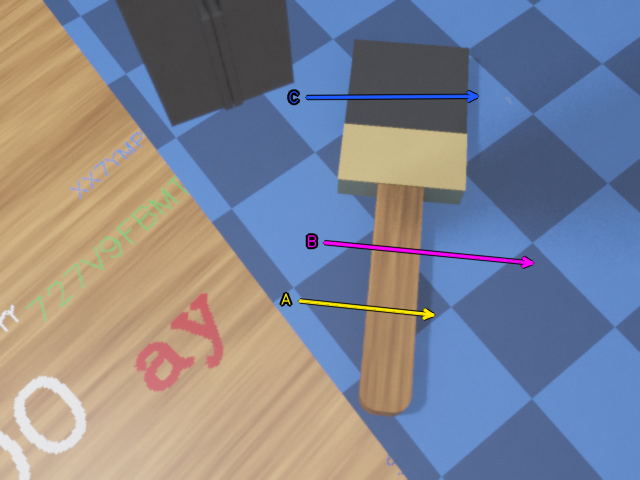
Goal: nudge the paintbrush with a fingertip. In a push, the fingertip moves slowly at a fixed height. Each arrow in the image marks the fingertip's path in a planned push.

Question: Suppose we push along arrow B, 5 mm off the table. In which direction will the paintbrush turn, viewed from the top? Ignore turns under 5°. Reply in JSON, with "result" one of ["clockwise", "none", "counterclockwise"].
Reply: {"result": "counterclockwise"}
